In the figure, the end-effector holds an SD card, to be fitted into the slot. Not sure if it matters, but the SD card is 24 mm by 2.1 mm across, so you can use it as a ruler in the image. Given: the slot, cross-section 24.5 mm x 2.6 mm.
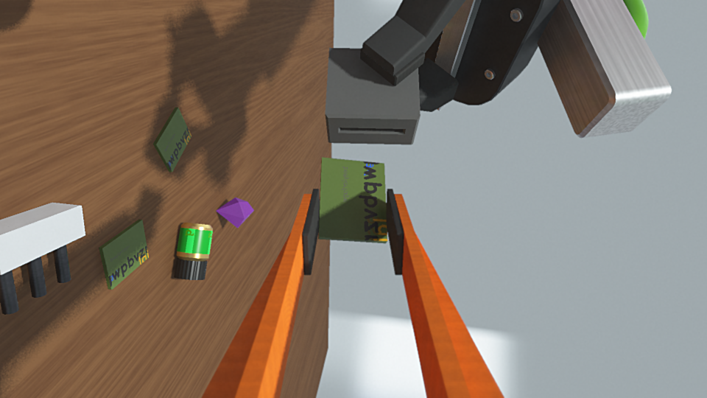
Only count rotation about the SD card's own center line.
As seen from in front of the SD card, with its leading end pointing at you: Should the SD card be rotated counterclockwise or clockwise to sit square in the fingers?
Clockwise
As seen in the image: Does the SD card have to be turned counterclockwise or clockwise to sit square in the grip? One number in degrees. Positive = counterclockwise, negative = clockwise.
10
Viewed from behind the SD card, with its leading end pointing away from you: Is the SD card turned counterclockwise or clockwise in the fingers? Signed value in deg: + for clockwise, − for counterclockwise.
10
